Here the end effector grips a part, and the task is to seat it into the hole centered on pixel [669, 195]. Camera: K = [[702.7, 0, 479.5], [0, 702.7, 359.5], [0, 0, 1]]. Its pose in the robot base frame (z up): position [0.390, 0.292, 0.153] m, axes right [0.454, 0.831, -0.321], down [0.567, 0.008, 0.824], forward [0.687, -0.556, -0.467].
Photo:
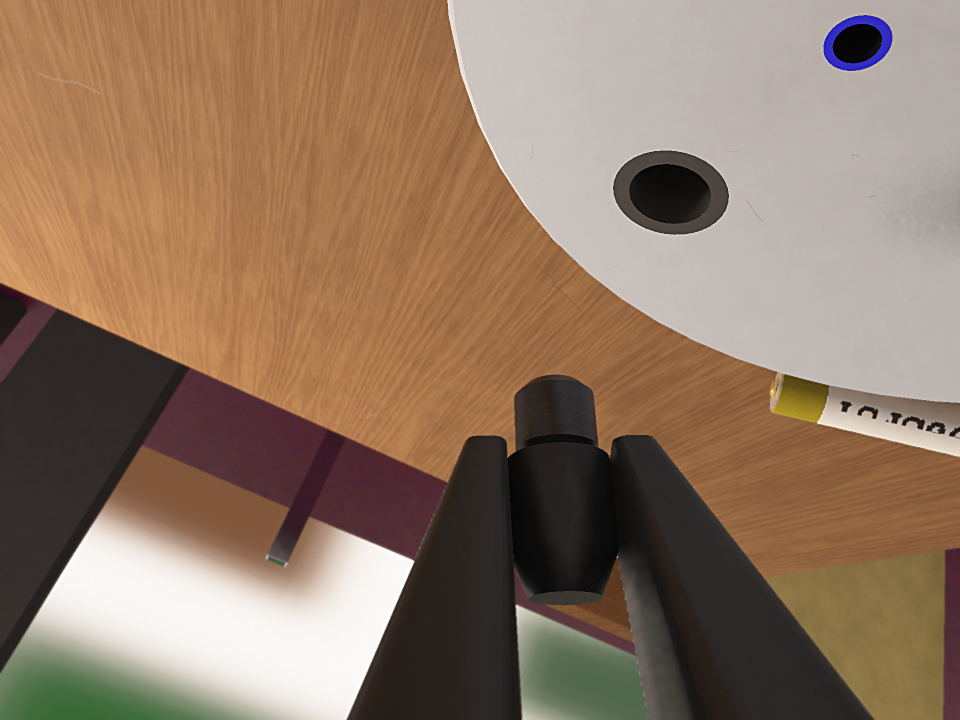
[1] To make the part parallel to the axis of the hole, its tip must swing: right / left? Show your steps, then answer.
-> Tip at (553, 387)
30 mm back along its center line: (563, 558)
If it were straight, that would be at (501, 547)
The difference has a component of 62.7 px right
At about 6.45 px/mm, that's 62.7 / 6.45 = 9.7 mm
Its rear end leans asin(9.7 / 30) = 19° that way, so its tip points left
=> right

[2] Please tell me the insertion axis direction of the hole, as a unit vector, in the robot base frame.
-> [0.00, 0.00, -1.00]

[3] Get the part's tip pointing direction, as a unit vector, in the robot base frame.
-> [-0.16, -0.28, -0.95]

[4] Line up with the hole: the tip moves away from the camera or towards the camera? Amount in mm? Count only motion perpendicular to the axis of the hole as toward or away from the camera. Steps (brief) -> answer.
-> Tip at (553, 387), hole at (669, 195)
Gap along the axis ≈ 37.7 mm
Pushed straight in, it lands at (603, 230)
Its miss has a component of 50.8 px away from the camera
Scale that way ≈ 3.64 px/mm
Offset = 50.8 / 3.64 = 14.0 mm
=> towards, 14.0 mm

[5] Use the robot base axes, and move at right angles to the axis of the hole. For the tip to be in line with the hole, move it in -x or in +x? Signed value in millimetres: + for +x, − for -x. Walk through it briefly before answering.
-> Move right ≈ 10.0 mm, along [0.49, 0.87, 0.00]
Move away from the camera ≈ -13.9 mm, along [0.87, -0.49, 0.00]
x: 10.0 × 0.49 + -13.9 × 0.87 = -7.2 mm
=> -7.2

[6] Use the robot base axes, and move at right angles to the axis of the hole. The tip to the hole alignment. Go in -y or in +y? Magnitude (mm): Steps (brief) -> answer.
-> Move right ≈ 10.0 mm, along [0.49, 0.87, 0.00]
Move away from the camera ≈ -13.9 mm, along [0.87, -0.49, 0.00]
y: 10.0 × 0.87 + -13.9 × -0.49 = 15.5 mm
=> +y, 15.5 mm

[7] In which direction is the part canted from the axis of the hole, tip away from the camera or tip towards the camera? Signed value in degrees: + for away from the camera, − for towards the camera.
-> 0

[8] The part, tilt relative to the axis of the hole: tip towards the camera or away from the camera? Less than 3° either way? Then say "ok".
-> ok

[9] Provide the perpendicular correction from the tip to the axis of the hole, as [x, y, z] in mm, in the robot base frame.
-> [-7.3, 15.5, 0.0]

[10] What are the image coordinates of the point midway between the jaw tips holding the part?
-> (557, 466)

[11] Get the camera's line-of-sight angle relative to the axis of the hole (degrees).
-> 45°
